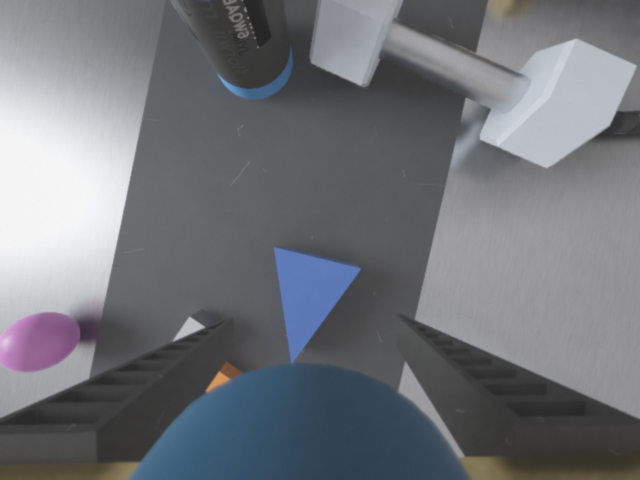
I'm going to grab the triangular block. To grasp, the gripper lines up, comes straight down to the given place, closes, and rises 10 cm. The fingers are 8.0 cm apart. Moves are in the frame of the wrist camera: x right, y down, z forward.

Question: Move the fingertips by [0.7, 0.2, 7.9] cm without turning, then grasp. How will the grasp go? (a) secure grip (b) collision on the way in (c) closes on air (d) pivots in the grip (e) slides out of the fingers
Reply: a

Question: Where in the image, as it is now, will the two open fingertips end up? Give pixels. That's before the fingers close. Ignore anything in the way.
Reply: [276, 299] and [375, 297]
